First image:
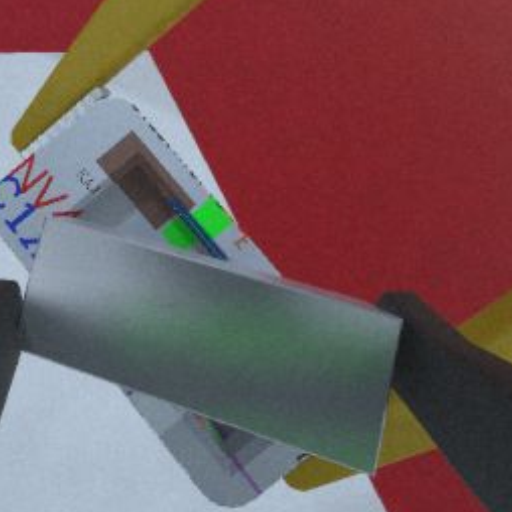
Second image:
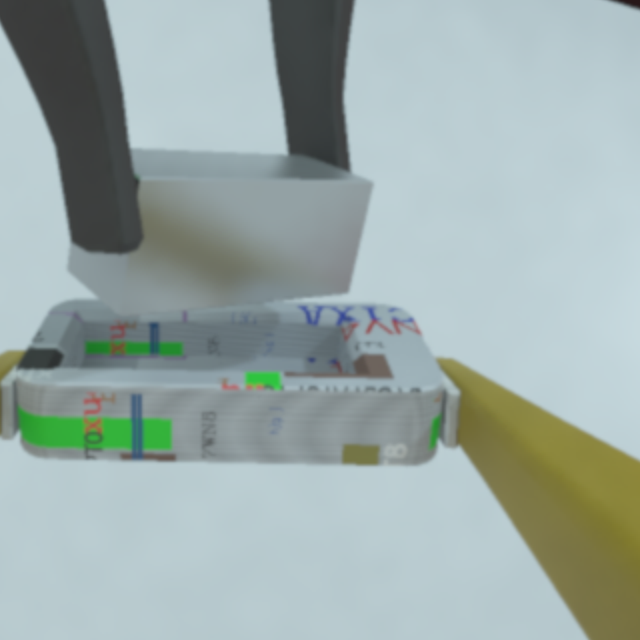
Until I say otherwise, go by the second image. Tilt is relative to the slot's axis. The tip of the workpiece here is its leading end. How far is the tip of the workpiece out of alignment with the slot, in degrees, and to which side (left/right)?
9 degrees, left

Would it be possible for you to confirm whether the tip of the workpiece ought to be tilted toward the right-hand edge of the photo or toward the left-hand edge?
It ought to be tilted toward the right-hand edge.

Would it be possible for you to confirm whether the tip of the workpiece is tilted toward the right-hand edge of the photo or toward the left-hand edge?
It is tilted toward the left-hand edge.

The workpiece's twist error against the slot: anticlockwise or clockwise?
The twist error is anticlockwise.

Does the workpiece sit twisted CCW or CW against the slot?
It sits twisted 36° CCW.

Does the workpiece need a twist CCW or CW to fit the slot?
It needs a 36° twist CW.

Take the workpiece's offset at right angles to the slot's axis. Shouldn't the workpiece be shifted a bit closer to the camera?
No

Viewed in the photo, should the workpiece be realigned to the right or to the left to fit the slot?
Left

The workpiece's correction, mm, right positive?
-0.8 mm

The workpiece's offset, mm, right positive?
0.8 mm

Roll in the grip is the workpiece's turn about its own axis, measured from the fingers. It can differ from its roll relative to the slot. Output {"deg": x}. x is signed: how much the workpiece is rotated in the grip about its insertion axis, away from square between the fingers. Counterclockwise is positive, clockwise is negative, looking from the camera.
{"deg": -14}
